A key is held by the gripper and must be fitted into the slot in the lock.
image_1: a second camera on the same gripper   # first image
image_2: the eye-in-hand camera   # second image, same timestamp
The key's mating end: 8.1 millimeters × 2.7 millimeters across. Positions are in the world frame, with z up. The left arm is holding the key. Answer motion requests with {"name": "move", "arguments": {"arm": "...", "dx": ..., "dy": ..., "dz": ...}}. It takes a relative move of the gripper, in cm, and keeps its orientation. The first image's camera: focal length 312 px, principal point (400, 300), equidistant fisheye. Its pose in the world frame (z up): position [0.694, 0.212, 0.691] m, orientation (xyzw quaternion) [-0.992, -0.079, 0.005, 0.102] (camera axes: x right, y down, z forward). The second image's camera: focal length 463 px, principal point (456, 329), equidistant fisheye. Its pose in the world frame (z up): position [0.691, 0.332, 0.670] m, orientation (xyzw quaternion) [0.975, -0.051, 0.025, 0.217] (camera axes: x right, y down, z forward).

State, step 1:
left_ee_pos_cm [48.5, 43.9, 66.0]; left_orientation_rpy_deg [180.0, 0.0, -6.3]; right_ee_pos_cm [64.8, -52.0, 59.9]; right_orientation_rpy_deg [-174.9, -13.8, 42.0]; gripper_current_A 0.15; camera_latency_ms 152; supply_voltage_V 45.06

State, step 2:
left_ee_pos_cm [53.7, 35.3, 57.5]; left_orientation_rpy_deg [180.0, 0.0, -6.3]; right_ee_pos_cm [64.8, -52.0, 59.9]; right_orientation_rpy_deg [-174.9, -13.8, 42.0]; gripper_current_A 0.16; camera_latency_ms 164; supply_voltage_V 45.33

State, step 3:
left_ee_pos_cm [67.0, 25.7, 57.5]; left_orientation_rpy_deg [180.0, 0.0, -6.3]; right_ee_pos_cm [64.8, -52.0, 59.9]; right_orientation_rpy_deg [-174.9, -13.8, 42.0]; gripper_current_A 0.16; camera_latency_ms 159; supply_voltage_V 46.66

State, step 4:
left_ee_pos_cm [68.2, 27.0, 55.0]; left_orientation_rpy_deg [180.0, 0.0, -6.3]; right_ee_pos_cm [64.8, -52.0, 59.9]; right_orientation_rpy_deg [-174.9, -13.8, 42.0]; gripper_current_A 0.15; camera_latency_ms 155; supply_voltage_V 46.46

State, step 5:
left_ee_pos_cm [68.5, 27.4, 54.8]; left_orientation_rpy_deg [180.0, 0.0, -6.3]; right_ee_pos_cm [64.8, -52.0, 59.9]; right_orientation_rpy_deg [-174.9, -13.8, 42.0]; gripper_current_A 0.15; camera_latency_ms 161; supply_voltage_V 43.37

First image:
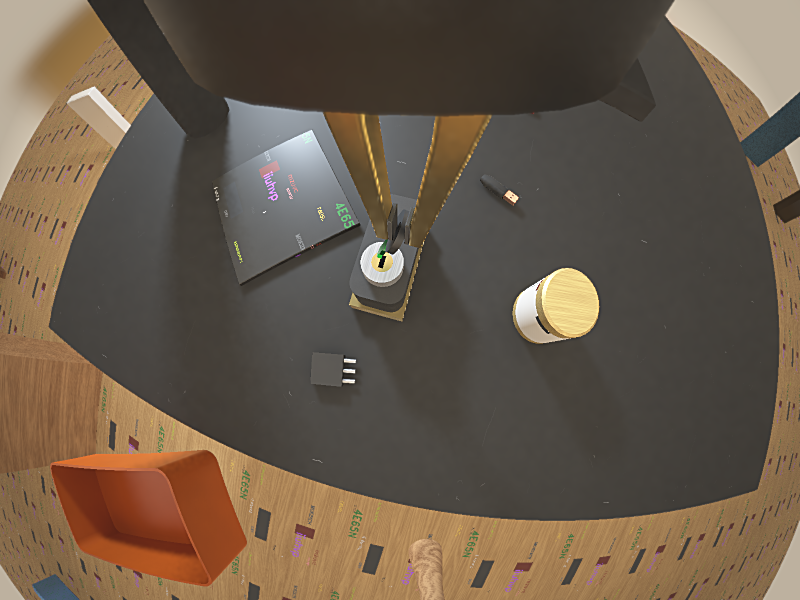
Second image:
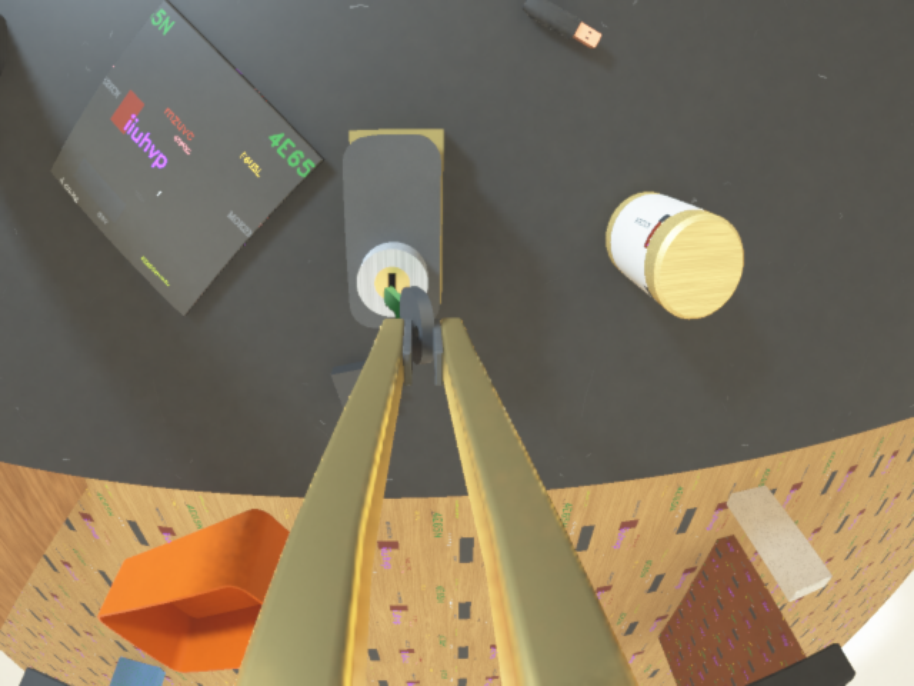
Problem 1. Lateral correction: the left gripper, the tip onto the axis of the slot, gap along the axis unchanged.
{"name": "move", "arguments": {"arm": "left", "dx": 0.1, "dy": 0.0, "dz": 0.0}}
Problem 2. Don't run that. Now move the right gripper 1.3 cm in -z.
{"name": "move", "arguments": {"arm": "right", "dx": 0.0, "dy": 0.0, "dz": -1.3}}
